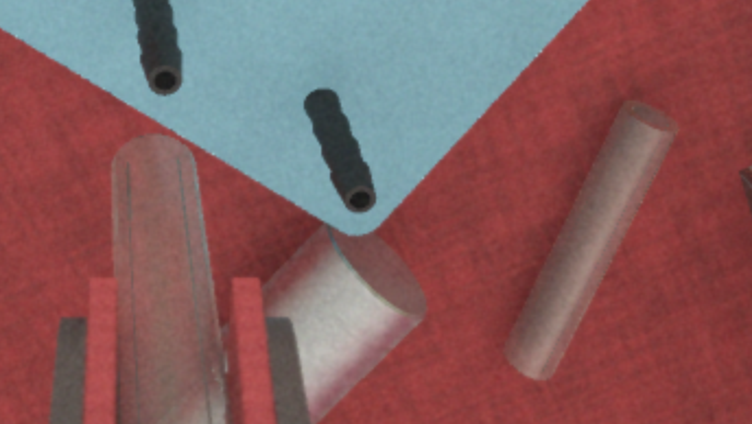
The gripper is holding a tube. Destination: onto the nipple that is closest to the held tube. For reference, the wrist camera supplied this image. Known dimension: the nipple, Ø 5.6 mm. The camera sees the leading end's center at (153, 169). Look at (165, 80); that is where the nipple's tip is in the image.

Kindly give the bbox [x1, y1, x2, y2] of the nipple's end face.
[147, 65, 182, 95]
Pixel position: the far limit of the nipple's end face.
(167, 95)
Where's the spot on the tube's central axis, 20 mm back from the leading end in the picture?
(163, 292)
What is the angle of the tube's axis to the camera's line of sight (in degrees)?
35
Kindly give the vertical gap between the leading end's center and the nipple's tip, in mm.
19.8
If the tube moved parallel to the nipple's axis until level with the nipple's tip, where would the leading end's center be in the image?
(141, 77)
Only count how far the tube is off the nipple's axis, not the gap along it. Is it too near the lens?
Yes
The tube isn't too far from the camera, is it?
No, it isn't.
